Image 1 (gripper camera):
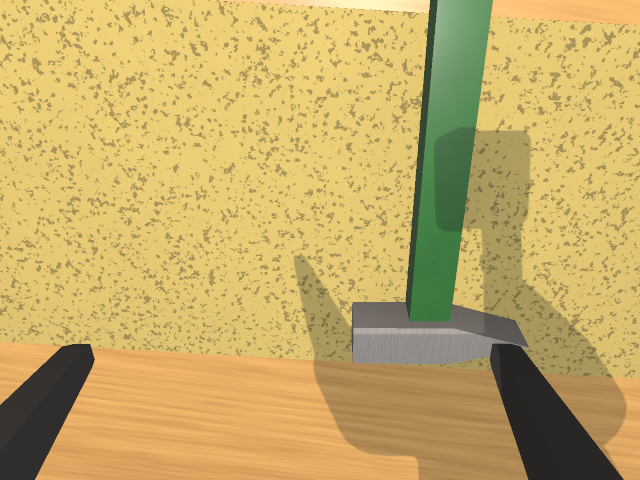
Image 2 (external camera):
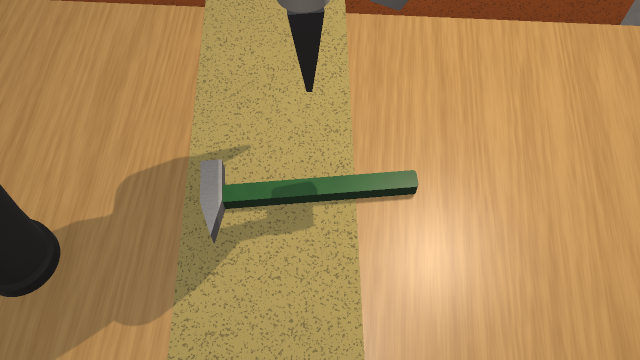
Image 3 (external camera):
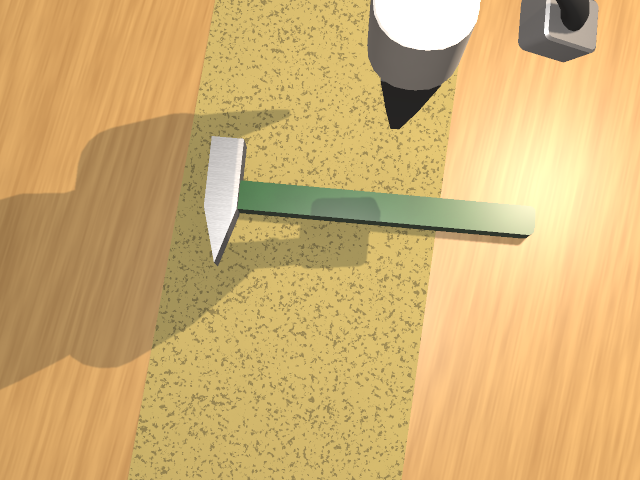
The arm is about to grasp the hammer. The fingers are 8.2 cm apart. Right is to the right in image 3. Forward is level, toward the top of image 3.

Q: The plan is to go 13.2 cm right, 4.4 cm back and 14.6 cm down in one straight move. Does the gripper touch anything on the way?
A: No
